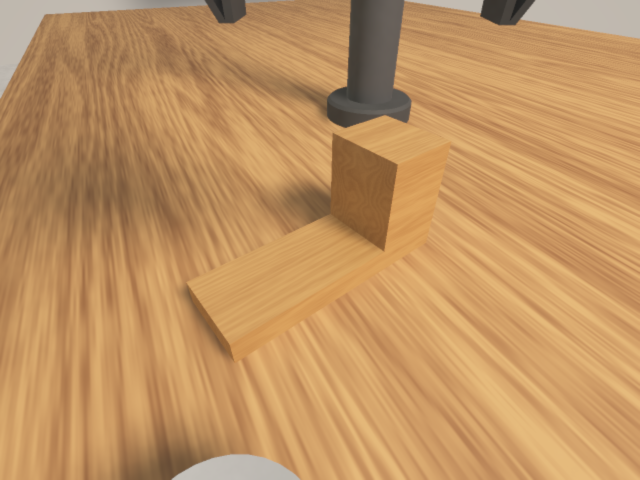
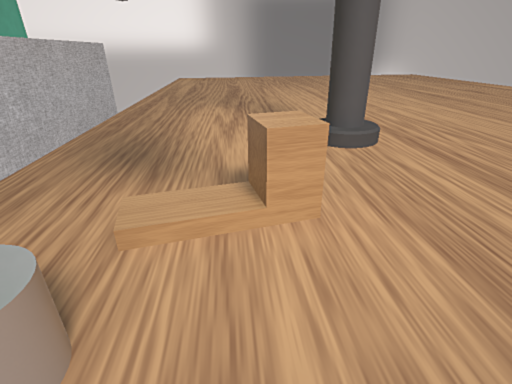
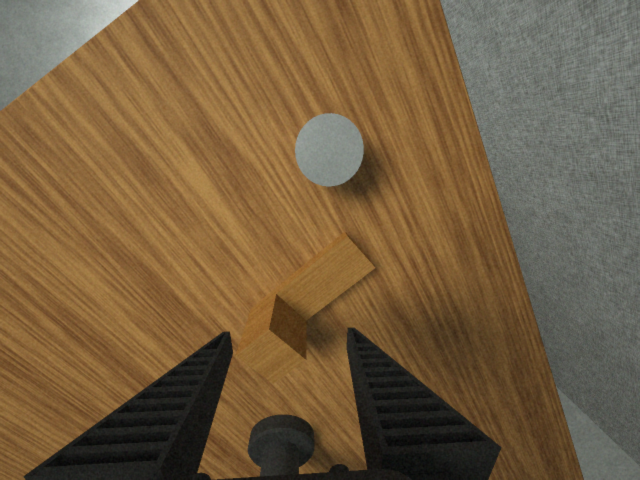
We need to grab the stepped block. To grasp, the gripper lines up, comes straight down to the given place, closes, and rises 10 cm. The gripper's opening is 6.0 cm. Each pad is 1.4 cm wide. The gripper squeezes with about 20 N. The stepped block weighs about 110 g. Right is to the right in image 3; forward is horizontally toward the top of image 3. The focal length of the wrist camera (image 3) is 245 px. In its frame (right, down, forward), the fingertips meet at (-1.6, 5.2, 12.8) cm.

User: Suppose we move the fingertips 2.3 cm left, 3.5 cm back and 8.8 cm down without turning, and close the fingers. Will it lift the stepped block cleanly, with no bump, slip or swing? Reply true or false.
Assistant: false
